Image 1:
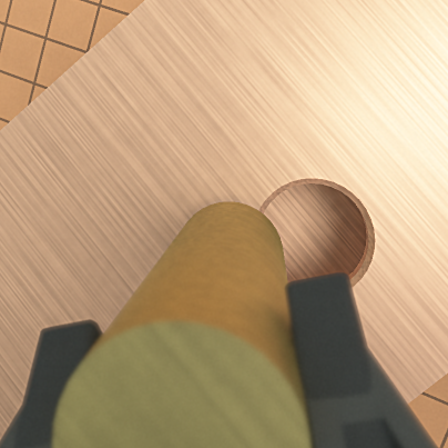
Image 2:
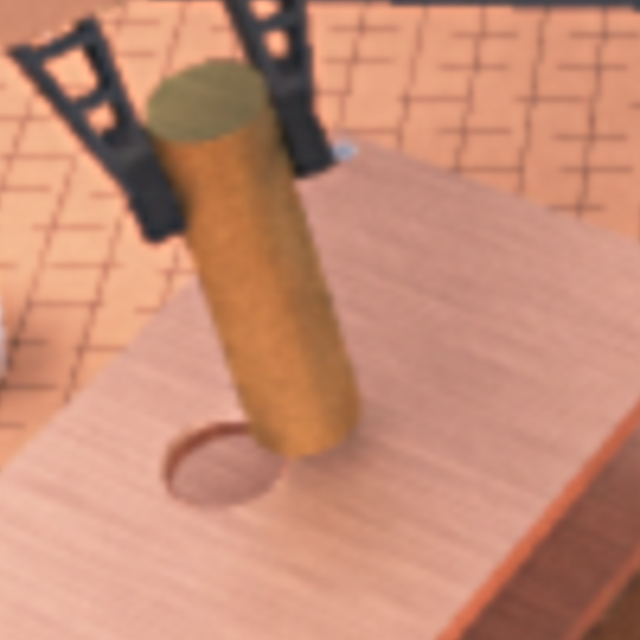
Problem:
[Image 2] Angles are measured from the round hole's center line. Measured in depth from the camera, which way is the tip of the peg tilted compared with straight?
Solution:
Toward the camera
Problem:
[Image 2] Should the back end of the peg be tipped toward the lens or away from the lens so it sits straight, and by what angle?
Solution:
Toward the lens, 2°
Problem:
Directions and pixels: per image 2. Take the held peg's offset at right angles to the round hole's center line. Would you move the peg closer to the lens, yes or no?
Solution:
Yes
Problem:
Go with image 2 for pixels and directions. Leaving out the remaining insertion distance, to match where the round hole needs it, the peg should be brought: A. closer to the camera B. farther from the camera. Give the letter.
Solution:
A
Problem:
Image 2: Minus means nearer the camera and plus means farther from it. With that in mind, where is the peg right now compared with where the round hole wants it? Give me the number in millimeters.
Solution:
+3.5 mm
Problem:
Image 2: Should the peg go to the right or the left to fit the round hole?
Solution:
It should go to the left.
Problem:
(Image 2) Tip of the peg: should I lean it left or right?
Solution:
Left.
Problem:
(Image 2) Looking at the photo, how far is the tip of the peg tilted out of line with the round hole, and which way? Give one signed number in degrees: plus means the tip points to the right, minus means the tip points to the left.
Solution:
3°
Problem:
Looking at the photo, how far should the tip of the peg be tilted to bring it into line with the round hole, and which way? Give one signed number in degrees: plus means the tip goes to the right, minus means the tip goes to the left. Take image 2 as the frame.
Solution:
-3°
